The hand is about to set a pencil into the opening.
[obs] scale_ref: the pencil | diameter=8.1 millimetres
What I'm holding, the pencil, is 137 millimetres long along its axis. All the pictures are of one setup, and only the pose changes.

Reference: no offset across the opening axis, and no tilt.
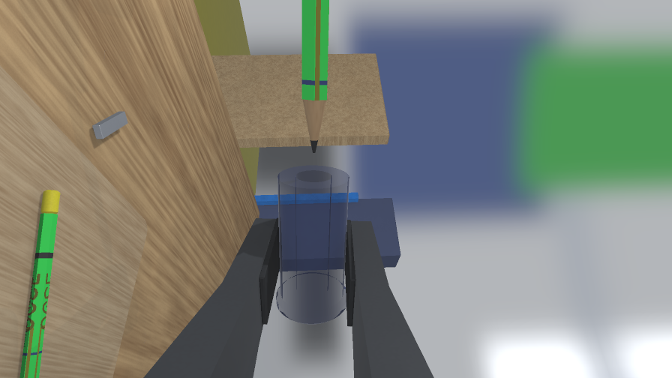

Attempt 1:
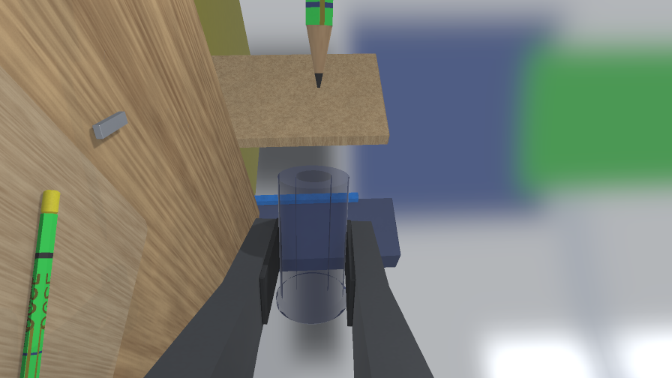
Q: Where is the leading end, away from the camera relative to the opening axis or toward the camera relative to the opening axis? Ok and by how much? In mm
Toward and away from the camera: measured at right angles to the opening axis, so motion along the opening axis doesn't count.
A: 1 mm toward
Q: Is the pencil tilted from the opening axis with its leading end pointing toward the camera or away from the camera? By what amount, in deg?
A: 0 degrees
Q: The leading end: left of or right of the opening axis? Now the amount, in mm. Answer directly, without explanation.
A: 1 mm right
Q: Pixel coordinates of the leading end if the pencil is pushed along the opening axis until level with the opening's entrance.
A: [317, 177]

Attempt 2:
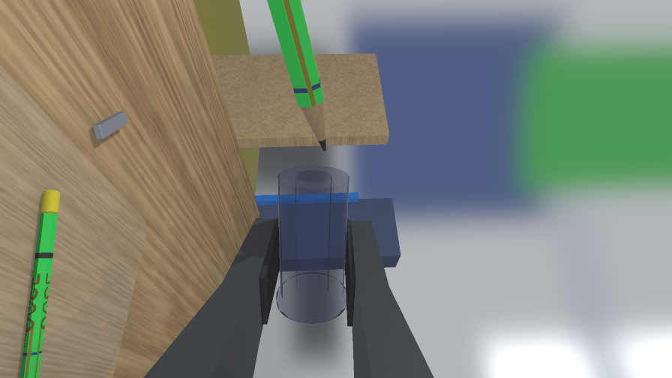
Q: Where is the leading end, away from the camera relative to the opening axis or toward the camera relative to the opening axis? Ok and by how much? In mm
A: 1 mm toward
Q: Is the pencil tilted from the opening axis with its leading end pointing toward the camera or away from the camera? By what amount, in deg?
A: 16 degrees away
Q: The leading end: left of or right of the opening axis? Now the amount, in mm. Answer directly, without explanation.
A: 3 mm right
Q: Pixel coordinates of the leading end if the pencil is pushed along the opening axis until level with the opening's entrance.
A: [324, 177]

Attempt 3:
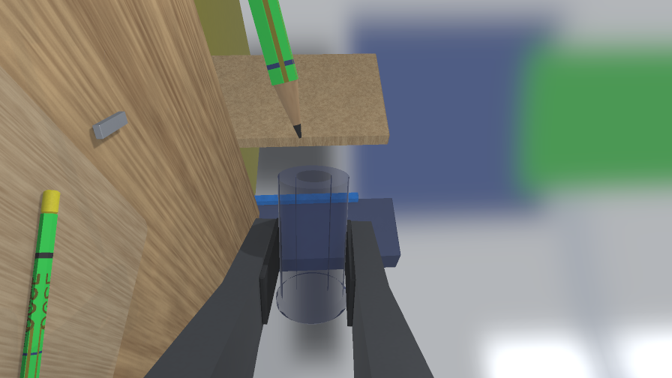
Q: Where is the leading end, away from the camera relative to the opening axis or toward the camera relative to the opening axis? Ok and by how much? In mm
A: 2 mm toward
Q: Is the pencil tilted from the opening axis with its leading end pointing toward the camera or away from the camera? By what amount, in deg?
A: 2 degrees toward
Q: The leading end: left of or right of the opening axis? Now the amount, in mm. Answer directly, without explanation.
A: 4 mm left
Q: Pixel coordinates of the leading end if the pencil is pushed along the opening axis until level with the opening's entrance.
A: [300, 178]

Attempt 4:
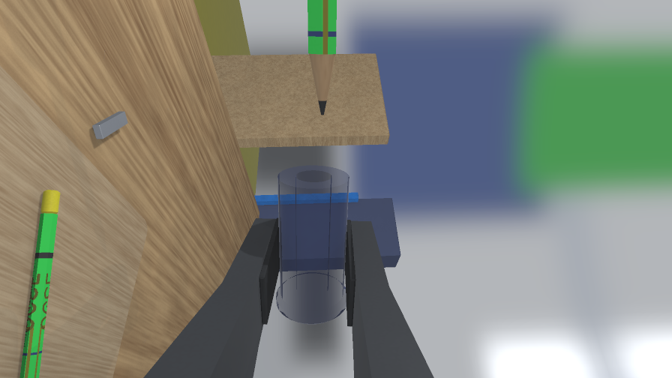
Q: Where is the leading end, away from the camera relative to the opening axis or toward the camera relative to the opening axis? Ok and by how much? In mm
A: 5 mm toward
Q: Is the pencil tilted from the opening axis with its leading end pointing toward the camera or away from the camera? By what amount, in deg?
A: 3 degrees away
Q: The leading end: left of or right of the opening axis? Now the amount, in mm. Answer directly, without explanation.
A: 2 mm right
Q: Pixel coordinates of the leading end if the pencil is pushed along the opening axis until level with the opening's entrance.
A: [321, 182]

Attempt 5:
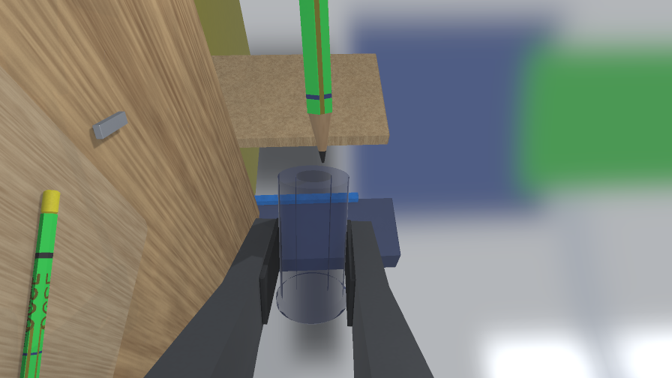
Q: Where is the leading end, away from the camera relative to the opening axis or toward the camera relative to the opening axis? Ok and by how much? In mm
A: 0 mm
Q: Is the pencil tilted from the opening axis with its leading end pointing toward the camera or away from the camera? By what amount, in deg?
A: 6 degrees away
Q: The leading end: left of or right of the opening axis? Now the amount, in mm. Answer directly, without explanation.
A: 3 mm right
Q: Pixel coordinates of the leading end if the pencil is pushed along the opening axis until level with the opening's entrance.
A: [322, 176]

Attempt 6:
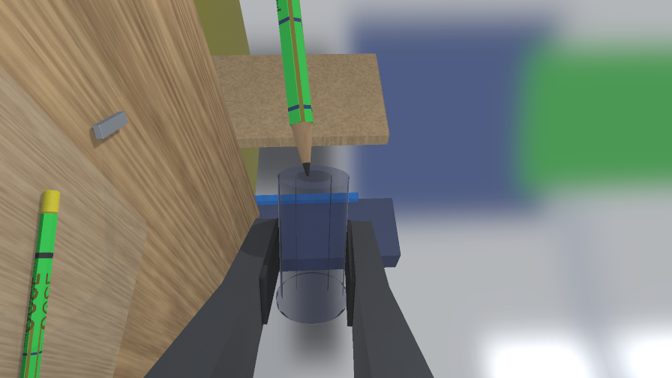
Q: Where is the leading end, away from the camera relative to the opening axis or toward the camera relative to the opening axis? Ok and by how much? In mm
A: 1 mm toward
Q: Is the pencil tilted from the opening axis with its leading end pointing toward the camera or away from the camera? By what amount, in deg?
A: 26 degrees toward
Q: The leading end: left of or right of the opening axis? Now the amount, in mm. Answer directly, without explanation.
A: 2 mm left
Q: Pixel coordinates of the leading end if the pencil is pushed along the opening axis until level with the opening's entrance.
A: [307, 177]

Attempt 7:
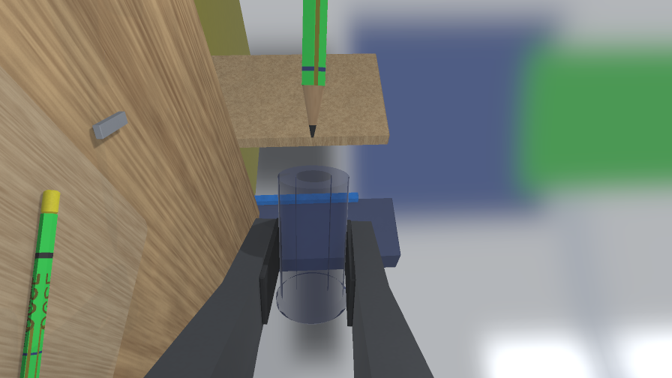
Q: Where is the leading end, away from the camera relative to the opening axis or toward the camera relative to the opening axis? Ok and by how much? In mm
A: 8 mm away
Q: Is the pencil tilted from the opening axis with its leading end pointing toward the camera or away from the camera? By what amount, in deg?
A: 7 degrees toward
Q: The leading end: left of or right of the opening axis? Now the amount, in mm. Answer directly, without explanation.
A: 1 mm left
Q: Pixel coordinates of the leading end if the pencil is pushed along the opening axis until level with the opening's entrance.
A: [312, 168]
